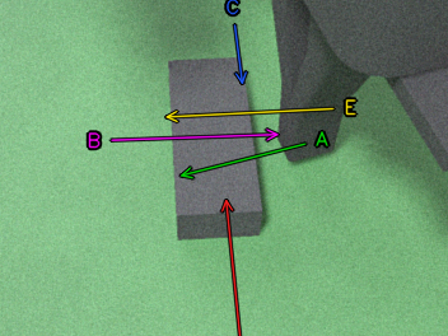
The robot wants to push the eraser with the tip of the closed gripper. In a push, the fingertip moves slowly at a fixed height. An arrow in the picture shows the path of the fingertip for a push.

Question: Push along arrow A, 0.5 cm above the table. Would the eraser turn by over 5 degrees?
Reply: Yes
